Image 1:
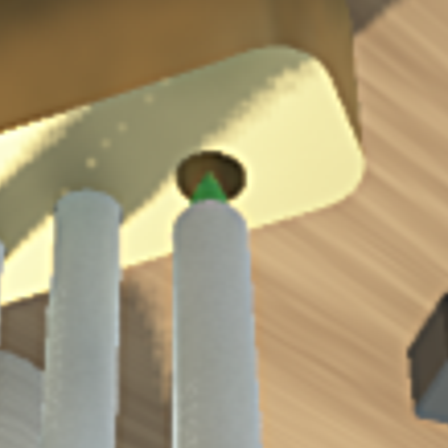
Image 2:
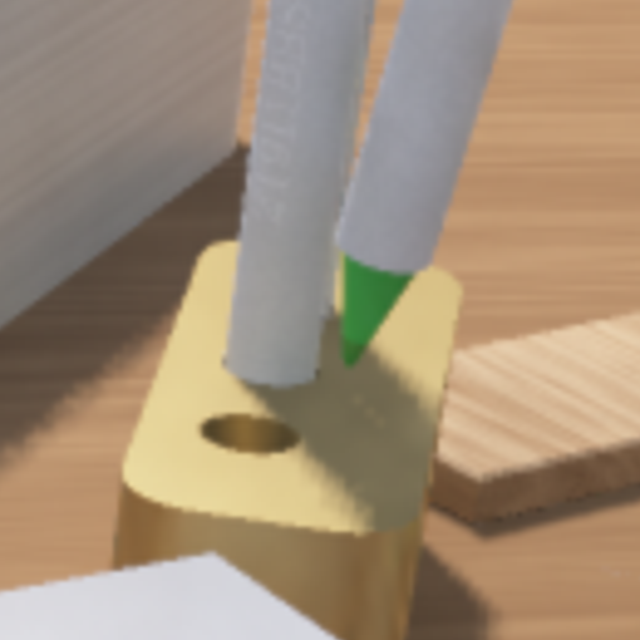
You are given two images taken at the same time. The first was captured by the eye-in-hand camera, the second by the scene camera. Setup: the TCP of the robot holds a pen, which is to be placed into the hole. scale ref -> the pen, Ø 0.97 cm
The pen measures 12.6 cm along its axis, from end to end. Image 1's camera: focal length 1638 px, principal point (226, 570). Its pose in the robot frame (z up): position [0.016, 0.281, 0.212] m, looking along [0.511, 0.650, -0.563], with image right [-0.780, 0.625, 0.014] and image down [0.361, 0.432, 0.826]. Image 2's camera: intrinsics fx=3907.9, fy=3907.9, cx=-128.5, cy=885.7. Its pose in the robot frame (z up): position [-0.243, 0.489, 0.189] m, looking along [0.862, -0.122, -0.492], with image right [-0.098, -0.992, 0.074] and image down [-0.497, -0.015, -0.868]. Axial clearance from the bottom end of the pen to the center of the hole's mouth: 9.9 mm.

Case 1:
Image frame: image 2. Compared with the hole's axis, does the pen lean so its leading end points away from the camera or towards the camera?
away

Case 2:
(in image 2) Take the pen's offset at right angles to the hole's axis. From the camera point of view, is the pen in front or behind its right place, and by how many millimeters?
In front, 3.6 mm

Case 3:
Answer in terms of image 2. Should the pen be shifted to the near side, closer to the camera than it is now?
No
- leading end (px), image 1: (207, 176)
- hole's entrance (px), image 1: (210, 178)
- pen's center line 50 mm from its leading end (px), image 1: (217, 428)
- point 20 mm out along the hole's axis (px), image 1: (212, 282)
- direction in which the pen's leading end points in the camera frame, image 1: [-0.03, -0.73, 0.69]
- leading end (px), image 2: (348, 365)
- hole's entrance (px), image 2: (249, 434)
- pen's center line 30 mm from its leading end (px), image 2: (433, 85)
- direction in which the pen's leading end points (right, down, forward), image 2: [-0.20, 0.80, 0.57]
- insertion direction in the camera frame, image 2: [-0.07, 0.87, 0.49]
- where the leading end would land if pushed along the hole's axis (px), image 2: (334, 458)
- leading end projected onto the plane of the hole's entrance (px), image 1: (207, 125)
